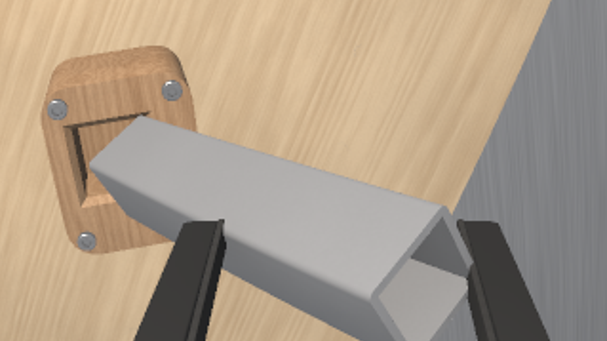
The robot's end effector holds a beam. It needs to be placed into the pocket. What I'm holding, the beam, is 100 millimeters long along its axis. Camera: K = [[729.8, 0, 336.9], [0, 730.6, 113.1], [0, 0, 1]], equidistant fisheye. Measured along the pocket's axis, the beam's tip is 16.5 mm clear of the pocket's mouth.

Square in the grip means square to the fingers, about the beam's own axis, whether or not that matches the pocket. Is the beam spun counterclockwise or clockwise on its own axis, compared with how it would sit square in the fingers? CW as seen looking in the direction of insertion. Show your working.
Across its tip, its midline runs from (108, 192) to (162, 141)
Square in the fingers, that would run from (101, 172) to (168, 160)
So it's rolled about 34° counterclockwise
Final answer: counterclockwise

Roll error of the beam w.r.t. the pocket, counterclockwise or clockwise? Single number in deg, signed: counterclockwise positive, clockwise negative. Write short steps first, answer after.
Across its tip, its midline runs from (108, 192) to (162, 141)
Matched to the pocket, that would run from (102, 178) to (167, 155)
So it's rolled about 25° counterclockwise
Final answer: 25

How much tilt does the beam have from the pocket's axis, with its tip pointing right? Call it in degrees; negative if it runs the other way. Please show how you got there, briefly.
Tip at (135, 166)
50 mm back along its center line: (244, 213)
If it were straight, that would be at (146, 262)
The difference has a component of 102.8 px right
At about 4.86 px/mm, that's 102.8 / 4.86 = 21.2 mm
Its back end leans asin(21.2 / 50) = 25° that way, so its tip points left
Final answer: -25

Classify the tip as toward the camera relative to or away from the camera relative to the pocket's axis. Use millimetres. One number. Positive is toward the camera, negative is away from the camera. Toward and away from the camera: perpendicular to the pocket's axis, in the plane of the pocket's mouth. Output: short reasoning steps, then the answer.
Tip at (135, 166), pocket at (115, 160)
Gap along the axis ≈ 16.5 mm
Pushed straight in, it lands at (133, 144)
Its miss has a component of 15.4 px toward the camera
Scale that way ≈ 3.28 px/mm
Offset = 15.4 / 3.28 = 4.7 mm
Final answer: 4.7

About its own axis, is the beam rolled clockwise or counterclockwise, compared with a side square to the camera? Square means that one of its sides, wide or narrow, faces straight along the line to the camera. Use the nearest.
clockwise

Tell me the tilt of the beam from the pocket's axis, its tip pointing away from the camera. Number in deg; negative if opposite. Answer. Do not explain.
8

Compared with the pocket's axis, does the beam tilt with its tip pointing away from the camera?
yes
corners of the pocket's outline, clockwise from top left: (71, 131), (146, 118), (158, 188), (86, 200)
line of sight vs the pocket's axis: 22°
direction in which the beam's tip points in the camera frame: [-0.67, -0.14, 0.73]
